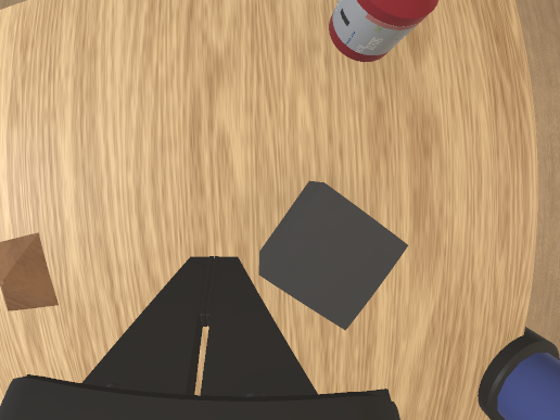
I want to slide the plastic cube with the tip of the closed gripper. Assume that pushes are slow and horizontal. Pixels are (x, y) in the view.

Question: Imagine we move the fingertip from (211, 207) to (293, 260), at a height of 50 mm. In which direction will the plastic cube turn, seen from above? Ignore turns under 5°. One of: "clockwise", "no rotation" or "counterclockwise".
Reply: counterclockwise

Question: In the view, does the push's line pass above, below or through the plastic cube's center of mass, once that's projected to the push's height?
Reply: Below it
